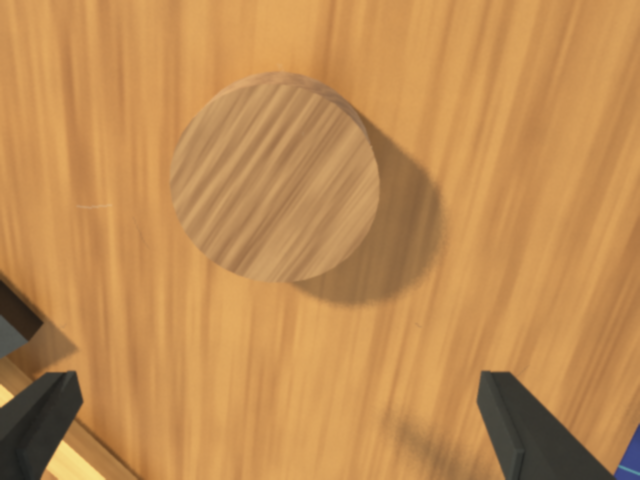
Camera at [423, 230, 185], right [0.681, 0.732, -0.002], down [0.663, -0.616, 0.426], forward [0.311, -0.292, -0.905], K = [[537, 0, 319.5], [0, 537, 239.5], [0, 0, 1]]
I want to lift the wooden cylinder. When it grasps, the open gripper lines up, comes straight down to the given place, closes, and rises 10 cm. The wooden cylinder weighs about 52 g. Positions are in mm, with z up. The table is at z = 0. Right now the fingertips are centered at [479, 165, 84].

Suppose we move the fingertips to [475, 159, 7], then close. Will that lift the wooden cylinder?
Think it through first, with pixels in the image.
Open fingertips: [148, 248] and [403, 247]
Their height above the table: 7 mm
Way in: clear.
The fingers overlap it by 19 mm from their tips.
They meet a corner or a slope.
That's too steep for friction to hold.
Answer: No

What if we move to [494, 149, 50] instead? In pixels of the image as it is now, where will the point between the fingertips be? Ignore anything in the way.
[285, 367]

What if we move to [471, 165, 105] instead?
[244, 433]

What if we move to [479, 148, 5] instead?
[262, 269]

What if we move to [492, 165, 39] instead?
[319, 316]

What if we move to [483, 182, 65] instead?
[344, 310]

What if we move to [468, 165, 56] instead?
[259, 296]

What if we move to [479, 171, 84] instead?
[299, 370]

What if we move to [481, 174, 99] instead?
[314, 417]
